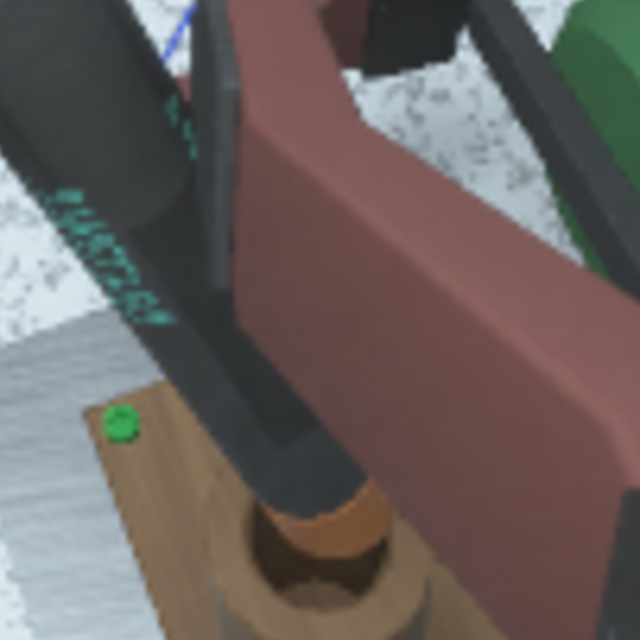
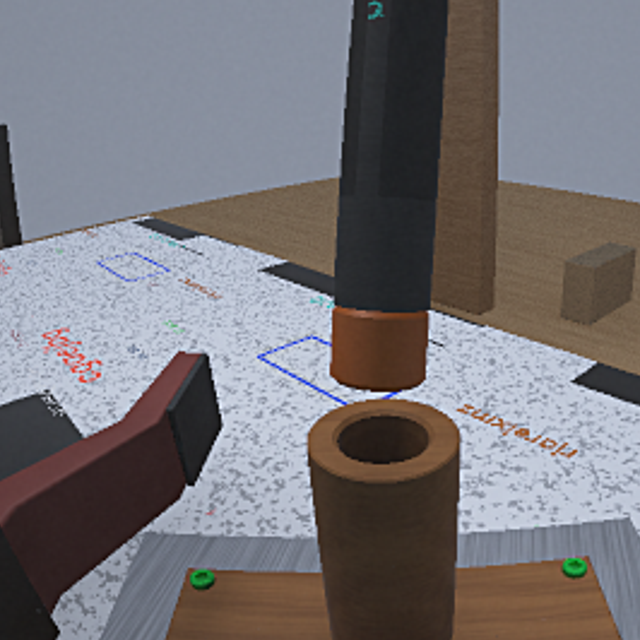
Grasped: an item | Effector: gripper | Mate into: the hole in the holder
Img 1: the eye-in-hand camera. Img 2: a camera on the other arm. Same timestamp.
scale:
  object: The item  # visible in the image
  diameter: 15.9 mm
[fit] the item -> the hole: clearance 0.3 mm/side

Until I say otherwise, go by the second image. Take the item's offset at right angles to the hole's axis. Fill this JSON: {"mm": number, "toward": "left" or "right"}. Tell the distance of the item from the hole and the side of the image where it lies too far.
{"mm": 0.7, "toward": "left"}
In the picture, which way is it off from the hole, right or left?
left
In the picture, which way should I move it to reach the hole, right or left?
right
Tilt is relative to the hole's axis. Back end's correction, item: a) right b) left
b
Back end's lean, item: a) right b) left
a
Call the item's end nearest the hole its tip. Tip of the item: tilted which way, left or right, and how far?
5° to the left
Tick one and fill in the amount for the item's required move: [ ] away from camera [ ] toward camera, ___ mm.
Away from camera, 2.3 mm
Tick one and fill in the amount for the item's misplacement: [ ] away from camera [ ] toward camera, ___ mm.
Toward camera, 2.3 mm
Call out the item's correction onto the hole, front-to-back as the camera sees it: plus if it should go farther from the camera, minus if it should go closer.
+2.3 mm
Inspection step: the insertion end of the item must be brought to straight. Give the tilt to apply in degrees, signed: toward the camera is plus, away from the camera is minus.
-14°
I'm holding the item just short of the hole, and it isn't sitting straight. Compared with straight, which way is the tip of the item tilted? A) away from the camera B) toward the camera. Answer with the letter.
B
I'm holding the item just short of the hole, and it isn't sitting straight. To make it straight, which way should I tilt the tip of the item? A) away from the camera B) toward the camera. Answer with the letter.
A
